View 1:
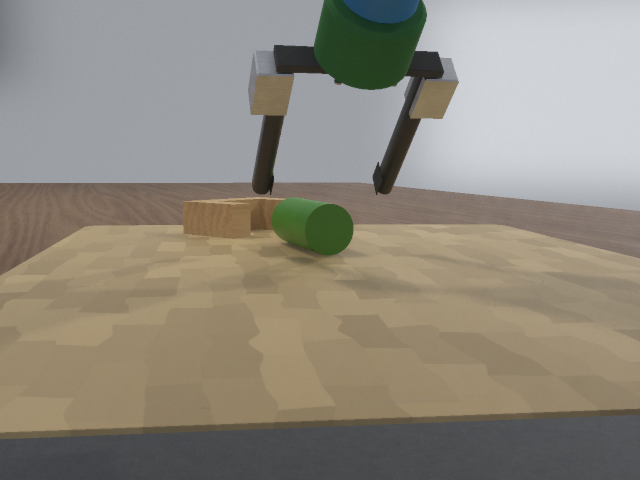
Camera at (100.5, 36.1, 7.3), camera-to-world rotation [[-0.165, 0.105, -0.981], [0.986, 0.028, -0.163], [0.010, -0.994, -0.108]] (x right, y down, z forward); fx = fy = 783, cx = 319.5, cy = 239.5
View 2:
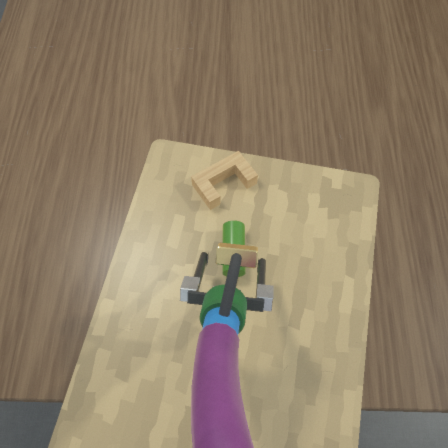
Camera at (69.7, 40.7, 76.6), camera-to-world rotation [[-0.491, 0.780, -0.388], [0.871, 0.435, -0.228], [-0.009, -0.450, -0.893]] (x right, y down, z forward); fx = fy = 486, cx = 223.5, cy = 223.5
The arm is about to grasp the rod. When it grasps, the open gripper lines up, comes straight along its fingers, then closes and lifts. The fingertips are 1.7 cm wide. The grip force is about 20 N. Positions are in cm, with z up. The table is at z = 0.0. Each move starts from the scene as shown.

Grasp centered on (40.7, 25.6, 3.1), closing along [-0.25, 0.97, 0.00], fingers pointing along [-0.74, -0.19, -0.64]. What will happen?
It's held firmly, and lifts cleanly.

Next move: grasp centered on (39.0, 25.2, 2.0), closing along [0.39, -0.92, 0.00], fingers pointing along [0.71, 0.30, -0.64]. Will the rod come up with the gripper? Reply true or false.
true

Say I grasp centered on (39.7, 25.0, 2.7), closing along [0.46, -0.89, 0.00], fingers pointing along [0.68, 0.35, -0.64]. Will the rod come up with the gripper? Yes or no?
Yes

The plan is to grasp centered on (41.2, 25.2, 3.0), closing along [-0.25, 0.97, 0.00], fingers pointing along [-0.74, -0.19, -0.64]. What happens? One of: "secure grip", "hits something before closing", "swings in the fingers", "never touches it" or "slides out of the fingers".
secure grip

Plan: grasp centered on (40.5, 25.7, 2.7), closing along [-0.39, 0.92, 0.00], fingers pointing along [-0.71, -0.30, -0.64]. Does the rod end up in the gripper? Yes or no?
Yes

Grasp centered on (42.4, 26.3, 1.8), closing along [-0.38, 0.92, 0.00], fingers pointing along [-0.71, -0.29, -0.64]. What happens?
It's held firmly, and lifts cleanly.
